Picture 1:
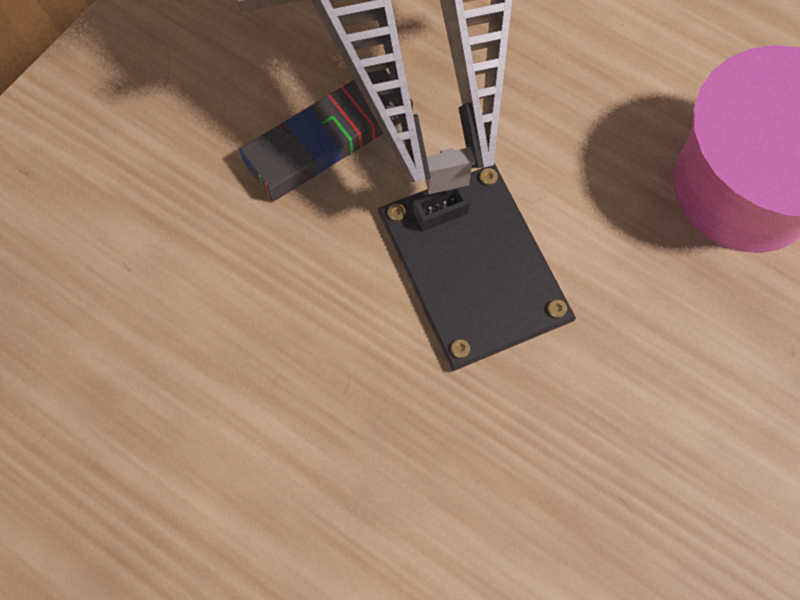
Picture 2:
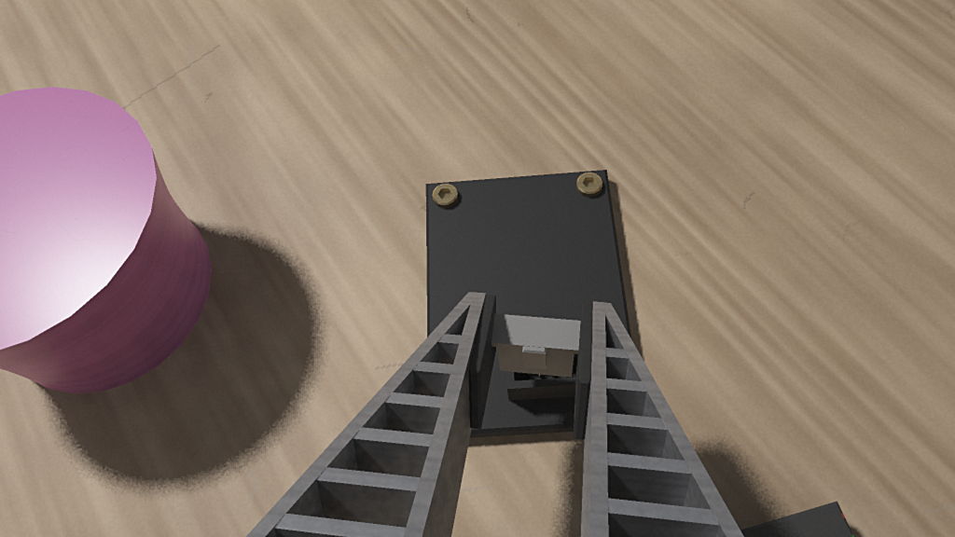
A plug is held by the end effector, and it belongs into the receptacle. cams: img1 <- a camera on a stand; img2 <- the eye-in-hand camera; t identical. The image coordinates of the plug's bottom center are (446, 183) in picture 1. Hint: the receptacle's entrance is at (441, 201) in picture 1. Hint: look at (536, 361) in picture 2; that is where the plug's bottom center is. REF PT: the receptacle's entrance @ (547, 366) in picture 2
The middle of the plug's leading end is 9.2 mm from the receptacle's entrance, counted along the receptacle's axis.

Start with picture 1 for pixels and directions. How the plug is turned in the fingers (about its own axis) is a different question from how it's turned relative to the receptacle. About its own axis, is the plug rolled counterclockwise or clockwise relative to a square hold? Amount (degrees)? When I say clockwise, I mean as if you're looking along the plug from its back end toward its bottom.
0°

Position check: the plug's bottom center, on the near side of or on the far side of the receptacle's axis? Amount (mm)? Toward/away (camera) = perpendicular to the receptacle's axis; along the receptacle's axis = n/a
Far side, 2.9 mm

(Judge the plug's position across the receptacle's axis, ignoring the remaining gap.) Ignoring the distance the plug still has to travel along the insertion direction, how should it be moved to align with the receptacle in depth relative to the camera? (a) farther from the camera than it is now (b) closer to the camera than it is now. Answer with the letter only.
b

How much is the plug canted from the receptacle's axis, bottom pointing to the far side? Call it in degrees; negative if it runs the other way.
0

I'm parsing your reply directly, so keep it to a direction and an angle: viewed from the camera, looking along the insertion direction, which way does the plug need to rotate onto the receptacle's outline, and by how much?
counterclockwise 9°

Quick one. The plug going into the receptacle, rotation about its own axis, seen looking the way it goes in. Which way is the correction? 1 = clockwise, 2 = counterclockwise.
2
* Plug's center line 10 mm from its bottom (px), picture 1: (448, 170)
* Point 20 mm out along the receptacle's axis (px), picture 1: (444, 175)
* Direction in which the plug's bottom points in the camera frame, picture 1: [0.00, 0.35, 0.94]
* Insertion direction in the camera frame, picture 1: [0.00, 0.35, 0.94]
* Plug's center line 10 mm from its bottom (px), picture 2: (536, 345)
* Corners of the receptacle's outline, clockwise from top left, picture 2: (512, 356), (580, 351), (582, 376), (514, 381)
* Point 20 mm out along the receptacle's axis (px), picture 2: (547, 334)
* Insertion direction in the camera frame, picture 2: [0.08, 0.45, 0.89]
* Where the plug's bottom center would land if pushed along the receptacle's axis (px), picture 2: (537, 375)
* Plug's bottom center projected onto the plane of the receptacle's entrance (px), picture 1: (445, 195)
